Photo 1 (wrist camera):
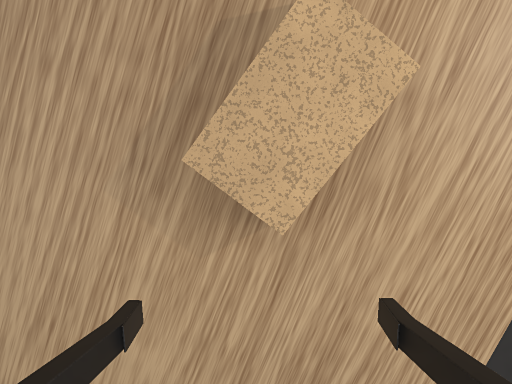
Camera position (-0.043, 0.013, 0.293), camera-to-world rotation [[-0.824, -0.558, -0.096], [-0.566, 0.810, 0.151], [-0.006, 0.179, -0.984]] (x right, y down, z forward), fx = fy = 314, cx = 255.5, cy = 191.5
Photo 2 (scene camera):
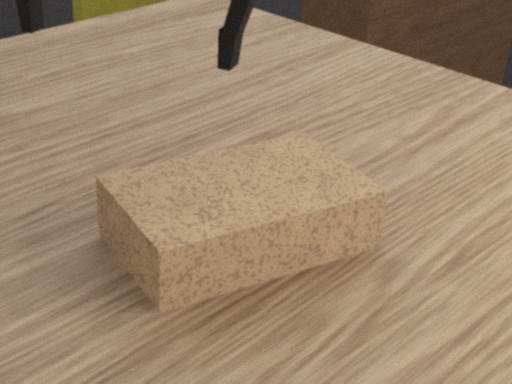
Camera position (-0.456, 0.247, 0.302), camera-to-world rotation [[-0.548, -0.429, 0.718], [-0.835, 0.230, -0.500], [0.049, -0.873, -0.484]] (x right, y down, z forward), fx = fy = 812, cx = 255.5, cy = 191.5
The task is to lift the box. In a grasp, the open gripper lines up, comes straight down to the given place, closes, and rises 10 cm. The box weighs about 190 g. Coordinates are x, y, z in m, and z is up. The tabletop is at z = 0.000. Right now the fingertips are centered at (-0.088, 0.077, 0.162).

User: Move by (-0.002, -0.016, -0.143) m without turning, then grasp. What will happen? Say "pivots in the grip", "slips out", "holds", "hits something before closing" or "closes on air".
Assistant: slips out

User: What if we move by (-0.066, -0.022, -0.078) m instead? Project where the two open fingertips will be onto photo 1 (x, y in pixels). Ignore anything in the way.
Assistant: (278, 276) and (429, 274)

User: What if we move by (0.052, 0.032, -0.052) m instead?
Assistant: (73, 260) and (246, 258)

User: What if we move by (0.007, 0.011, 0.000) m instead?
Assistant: (118, 321) and (351, 319)

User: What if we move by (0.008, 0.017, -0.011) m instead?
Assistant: (120, 317) and (335, 315)
